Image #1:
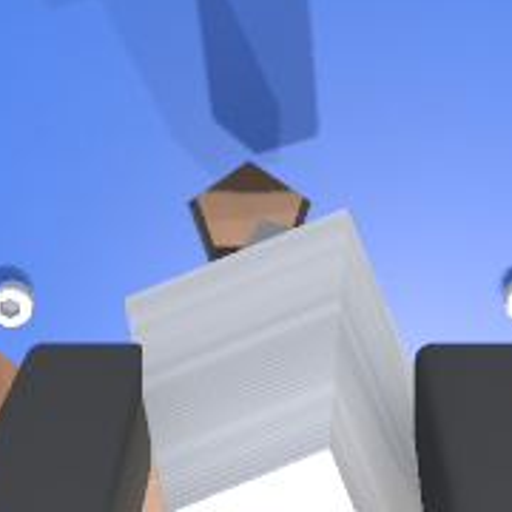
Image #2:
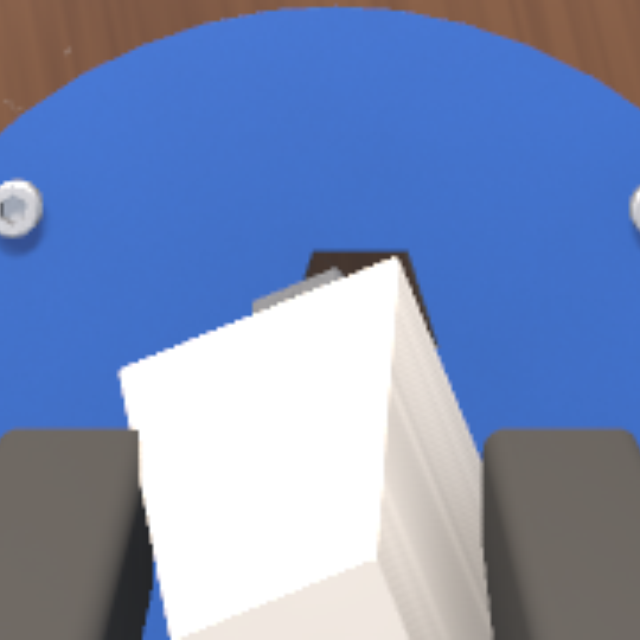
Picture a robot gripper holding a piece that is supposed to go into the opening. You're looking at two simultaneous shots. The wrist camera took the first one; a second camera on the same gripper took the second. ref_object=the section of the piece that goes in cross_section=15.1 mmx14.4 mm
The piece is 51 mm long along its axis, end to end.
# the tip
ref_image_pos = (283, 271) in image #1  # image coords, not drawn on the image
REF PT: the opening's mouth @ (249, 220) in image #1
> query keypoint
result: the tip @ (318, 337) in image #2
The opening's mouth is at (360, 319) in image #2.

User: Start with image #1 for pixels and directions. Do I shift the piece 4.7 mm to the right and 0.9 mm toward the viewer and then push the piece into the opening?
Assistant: Not yet. That move goes the wrong way. Tilt the piece's tail end 9.3° away from the viewer, pivoting on its tip. Turn it 22.2° clockwise, as seen from its tail end. Move the piece 4.7 mm to the left and 0.9 mm toward the viewer. Then push it straight in.
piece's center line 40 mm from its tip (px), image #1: (282, 477)
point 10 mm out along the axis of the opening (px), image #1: (247, 263)
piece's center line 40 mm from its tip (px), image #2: (317, 593)
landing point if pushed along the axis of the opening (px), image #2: (319, 310)
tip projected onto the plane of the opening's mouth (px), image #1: (282, 226)
